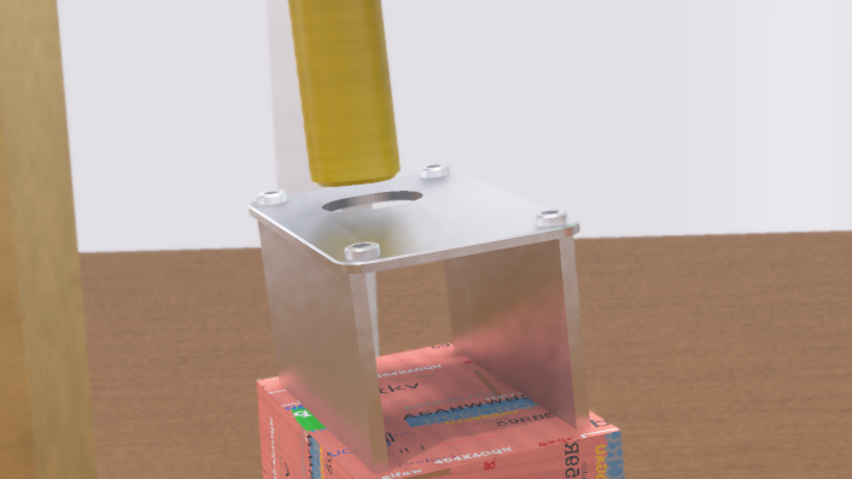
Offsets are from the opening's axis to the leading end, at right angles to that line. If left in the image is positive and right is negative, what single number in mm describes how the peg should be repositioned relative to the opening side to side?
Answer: -3 mm
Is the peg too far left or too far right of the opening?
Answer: left
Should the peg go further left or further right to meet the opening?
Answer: right
